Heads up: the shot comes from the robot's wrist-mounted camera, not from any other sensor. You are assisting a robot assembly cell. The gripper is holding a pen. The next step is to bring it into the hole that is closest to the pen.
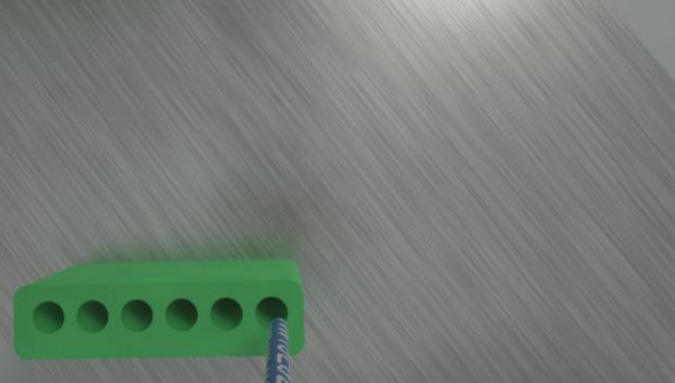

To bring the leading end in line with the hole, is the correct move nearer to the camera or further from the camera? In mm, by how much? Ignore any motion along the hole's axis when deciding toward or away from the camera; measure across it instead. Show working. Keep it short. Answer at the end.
Leading end at [278, 317], hole at [271, 313]
Gap along the axis ≈ 5.3 mm
Pushed straight in, it lands at [278, 313]
Its miss has a component of 0.0 px further from the camera
Scale that way ≈ 2.26 px/mm
Offset = 0.0 / 2.26 = 0.0 mm
Answer: 0.0 mm
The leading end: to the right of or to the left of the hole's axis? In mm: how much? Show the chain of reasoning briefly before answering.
Leading end at [278, 317], hole at [271, 313]
Gap along the axis ≈ 5.3 mm
Pushed straight in, it lands at [278, 313]
Its miss has a component of 7.0 px to the right
Scale that way ≈ 2.24 px/mm
Offset = 7.0 / 2.24 = 3.1 mm
Answer: right, 3.1 mm
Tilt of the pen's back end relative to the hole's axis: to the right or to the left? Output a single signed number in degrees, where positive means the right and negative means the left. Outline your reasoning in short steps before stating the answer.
Leading end at [278, 317]
50 mm back along its center line: [277, 374]
If it were straight, that would be at [277, 374]
The difference has a component of 0.1 px to the left
At about 3.28 px/mm, that's 0.1 / 3.28 = 0.0 mm
Its back end leans asin(0.0 / 50) = 0° that way
Answer: 0
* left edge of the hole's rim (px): [255, 312]
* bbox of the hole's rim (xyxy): [255, 296, 288, 329]
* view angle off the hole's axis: 18°
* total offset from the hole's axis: 3.1 mm
